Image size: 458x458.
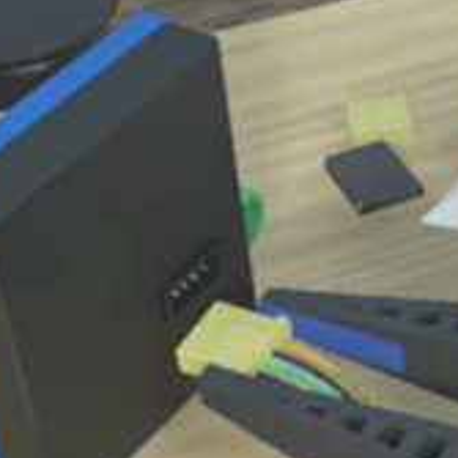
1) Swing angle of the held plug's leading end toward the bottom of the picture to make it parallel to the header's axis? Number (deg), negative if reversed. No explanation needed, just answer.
-4

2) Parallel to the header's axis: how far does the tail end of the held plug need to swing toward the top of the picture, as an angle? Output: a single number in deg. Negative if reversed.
-4

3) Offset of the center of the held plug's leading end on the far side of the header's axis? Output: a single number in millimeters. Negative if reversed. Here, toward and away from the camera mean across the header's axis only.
-6
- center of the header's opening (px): [196, 283]
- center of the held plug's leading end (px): [198, 335]
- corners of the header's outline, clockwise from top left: [169, 293], [218, 248], [222, 273], [174, 317]
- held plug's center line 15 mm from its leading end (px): [265, 356]
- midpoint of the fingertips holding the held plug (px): [235, 344]
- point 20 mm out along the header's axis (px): [278, 314]
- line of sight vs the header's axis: 57°
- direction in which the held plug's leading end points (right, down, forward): [-0.87, -0.28, 0.40]
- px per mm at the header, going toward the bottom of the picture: 5.1
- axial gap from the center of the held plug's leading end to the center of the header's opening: 9 mm
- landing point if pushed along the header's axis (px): [162, 321]
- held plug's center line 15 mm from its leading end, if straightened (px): [261, 360]
